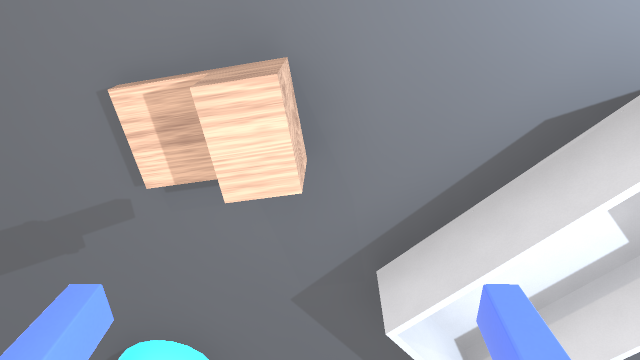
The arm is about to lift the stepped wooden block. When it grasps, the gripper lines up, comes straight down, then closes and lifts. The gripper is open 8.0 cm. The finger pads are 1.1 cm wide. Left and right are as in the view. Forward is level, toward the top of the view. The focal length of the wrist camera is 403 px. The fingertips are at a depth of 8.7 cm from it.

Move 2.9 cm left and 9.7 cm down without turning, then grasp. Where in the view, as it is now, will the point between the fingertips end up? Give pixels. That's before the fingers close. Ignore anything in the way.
(246, 141)

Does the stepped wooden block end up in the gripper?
Yes.
